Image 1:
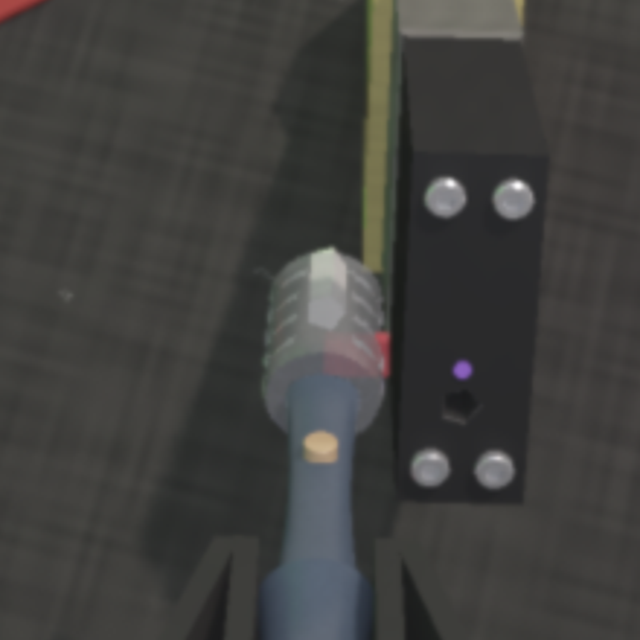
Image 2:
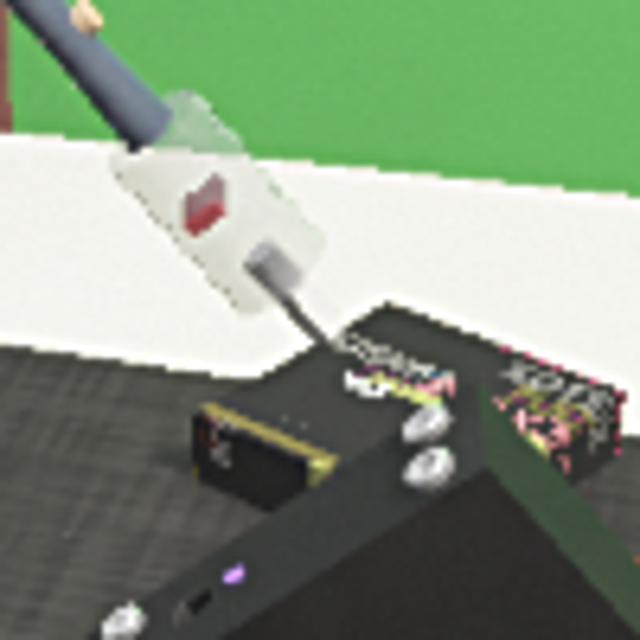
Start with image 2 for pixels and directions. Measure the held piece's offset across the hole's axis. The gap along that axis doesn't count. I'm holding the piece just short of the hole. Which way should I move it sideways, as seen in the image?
Left.
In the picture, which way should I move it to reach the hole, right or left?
left
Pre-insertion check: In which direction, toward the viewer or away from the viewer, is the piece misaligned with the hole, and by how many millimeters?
Away from the viewer, 7.4 mm
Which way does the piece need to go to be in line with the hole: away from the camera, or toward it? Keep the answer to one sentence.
It needs to go toward the camera.
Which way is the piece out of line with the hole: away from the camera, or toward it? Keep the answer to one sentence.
It is out of line away from the camera.
